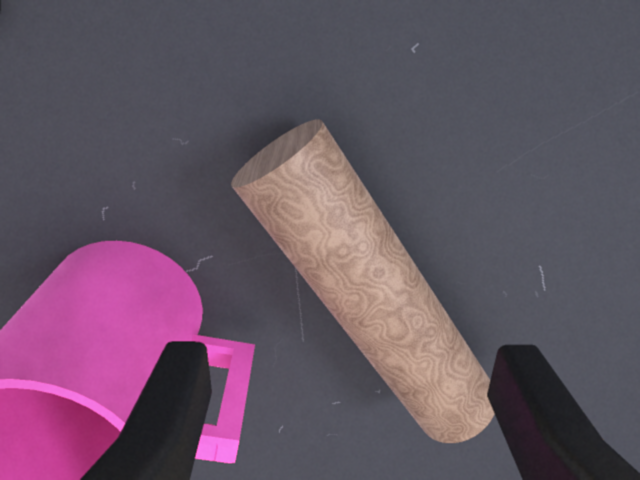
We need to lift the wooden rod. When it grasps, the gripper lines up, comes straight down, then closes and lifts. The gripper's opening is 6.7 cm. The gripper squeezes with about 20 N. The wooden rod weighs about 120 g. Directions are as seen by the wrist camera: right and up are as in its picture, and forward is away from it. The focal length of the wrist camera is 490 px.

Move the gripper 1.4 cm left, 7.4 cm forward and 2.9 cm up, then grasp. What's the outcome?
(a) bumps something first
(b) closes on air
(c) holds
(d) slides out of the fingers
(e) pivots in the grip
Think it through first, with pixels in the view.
Open fingertips: (216, 245) and (389, 247)
Their height above the table: 3.0 cm
Way in: a finger hits the wooden rod at (391, 273).
Answer: a

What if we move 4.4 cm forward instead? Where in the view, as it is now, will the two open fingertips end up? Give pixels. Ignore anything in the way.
(240, 334) and (444, 336)

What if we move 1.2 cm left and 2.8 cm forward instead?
(189, 345) and (417, 347)

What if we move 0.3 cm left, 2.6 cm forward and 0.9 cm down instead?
(218, 377) and (448, 379)

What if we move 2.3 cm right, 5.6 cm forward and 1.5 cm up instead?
(312, 284) and (503, 286)
